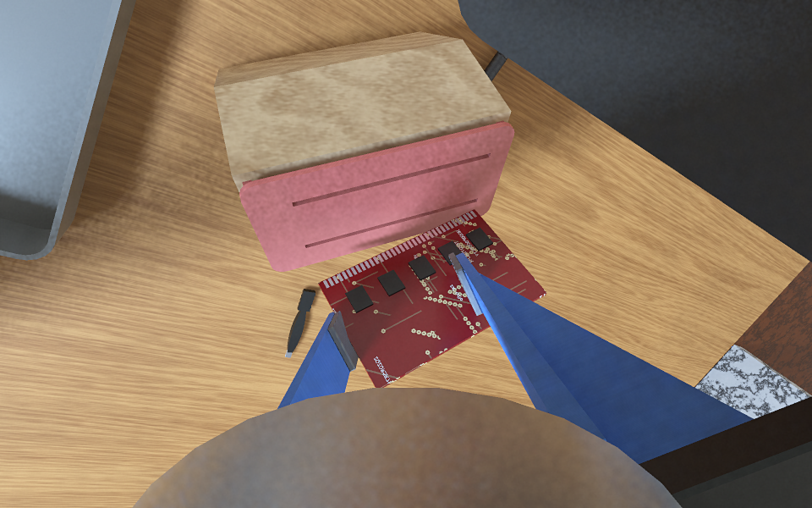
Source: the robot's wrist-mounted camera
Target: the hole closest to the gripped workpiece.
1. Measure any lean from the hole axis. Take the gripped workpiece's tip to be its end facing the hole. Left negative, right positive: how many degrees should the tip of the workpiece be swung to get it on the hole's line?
11°
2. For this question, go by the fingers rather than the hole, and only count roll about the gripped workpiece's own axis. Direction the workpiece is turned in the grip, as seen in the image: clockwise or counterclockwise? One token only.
clockwise
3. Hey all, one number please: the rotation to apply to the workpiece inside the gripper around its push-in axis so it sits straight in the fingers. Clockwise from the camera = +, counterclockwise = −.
-19°
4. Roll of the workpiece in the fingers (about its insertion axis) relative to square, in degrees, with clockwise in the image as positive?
19°
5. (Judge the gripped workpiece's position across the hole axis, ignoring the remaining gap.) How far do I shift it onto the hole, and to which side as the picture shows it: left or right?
1.3 mm to the right
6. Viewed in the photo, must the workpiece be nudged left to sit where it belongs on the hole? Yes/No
No
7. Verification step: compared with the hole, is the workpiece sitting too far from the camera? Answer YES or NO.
YES
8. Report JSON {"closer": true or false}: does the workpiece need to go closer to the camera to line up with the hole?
{"closer": true}
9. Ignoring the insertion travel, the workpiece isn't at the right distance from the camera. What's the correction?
Bring it closer to the camera.
